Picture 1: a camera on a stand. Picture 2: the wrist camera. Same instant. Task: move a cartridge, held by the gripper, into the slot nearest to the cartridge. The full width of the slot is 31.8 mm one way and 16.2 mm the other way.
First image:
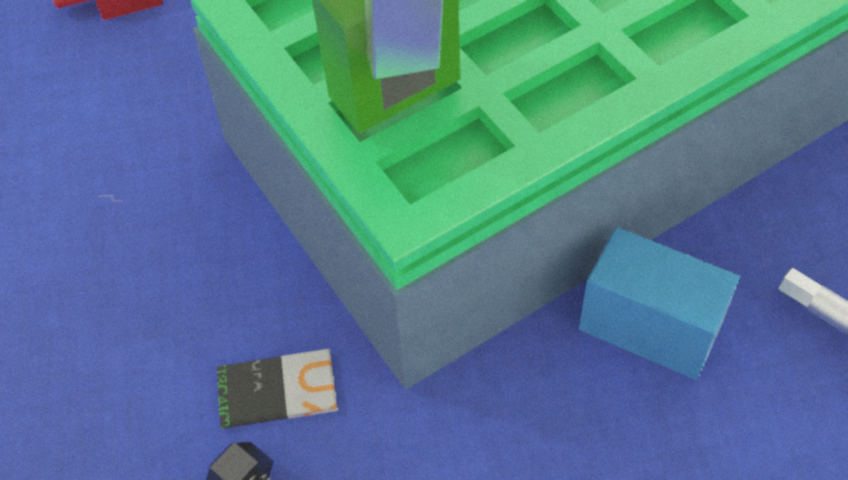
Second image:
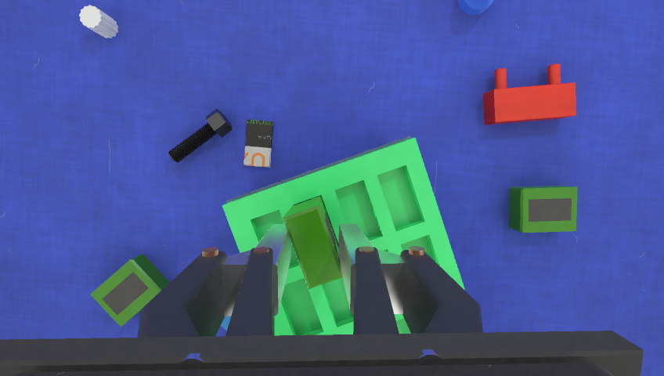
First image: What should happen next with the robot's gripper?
It's lined up and straight, so push it straight in.

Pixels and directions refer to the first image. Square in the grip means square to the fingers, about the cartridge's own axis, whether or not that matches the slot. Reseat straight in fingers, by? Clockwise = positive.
+19.5°

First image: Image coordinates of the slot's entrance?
(395, 95)

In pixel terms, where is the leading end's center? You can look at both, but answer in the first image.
(394, 90)

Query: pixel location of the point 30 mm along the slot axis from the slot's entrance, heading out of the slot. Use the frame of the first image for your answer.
(388, 13)

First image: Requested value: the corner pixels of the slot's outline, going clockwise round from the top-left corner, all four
(327, 102), (428, 50), (462, 88), (359, 142)

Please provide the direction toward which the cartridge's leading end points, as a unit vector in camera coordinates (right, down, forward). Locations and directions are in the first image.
[0.04, 0.54, 0.84]

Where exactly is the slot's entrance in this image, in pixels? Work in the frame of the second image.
(316, 228)

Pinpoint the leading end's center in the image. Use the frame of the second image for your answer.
(316, 228)

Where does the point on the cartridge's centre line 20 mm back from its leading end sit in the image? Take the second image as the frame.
(315, 237)

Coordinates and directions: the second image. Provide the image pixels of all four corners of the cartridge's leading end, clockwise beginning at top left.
(295, 207), (318, 199), (336, 249), (313, 258)

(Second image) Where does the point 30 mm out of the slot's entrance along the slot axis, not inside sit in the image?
(315, 241)

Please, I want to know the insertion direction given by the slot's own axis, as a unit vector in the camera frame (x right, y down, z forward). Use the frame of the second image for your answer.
[-0.01, -0.07, 1.00]

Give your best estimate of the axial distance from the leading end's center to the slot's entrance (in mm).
2.2

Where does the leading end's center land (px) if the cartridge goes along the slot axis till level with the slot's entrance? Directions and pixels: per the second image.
(316, 227)

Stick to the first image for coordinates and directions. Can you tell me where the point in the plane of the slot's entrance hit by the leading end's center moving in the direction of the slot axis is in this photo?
(395, 96)

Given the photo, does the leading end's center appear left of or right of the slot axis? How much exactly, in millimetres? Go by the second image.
0.3 mm left
